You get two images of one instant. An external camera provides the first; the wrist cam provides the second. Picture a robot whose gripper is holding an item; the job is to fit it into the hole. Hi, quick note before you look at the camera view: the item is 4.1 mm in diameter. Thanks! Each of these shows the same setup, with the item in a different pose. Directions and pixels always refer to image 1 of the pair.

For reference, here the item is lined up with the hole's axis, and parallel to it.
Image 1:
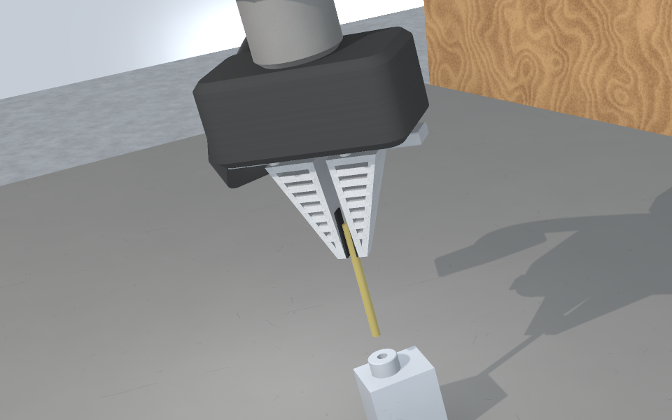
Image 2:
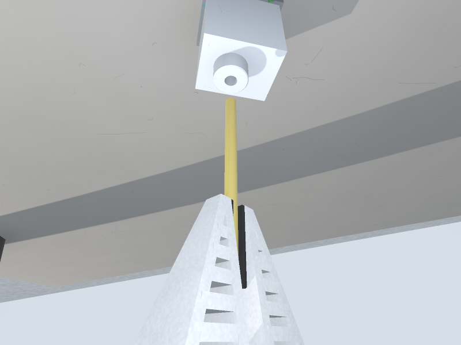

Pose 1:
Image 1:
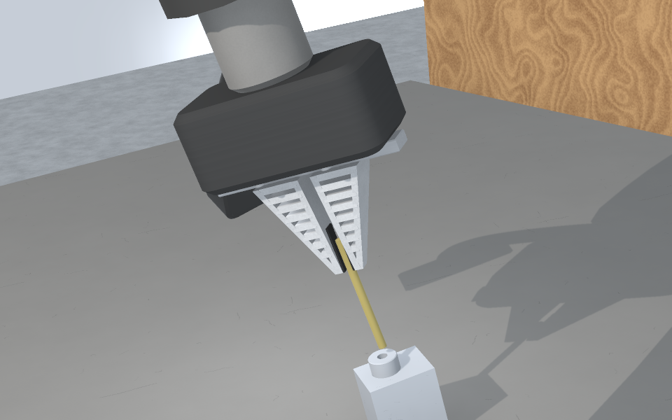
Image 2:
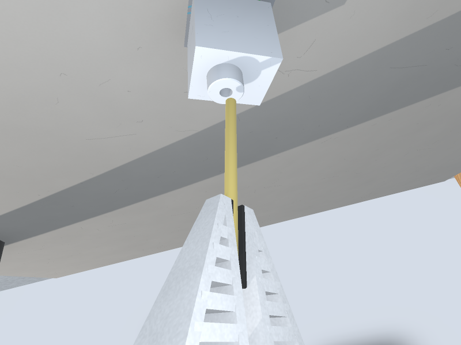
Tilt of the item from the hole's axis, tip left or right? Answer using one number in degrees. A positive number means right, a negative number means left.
6
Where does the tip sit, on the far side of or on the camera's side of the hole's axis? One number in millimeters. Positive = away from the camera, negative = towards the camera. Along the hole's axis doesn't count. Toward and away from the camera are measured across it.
0.5
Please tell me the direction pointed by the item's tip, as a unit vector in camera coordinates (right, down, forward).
[0.36, 0.88, 0.30]

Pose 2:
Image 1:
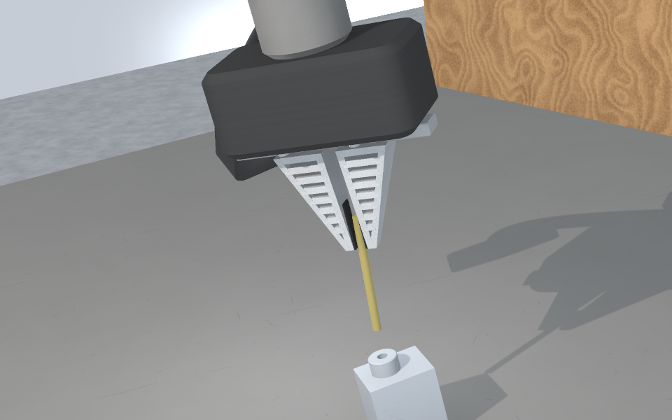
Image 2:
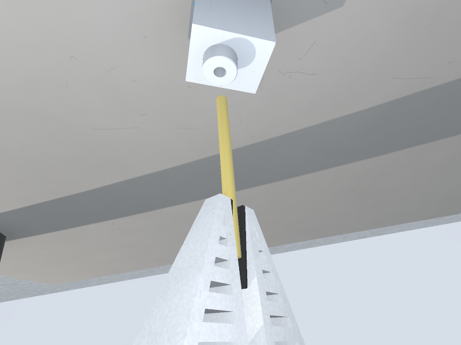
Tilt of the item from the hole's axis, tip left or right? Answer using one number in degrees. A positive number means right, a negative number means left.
-4
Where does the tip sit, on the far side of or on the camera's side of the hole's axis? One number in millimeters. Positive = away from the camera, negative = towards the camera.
-0.1
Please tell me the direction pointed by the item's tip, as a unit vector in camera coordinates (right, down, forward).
[0.18, 0.92, 0.35]

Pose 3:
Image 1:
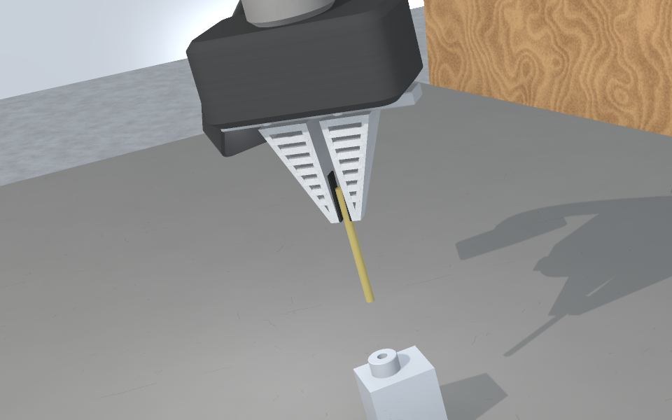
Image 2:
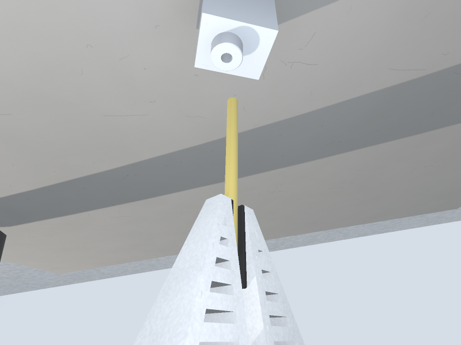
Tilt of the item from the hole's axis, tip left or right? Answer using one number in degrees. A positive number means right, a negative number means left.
0
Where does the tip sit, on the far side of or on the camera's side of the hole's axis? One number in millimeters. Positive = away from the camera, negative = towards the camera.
3.2
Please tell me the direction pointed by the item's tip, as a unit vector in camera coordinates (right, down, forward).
[0.25, 0.90, 0.35]
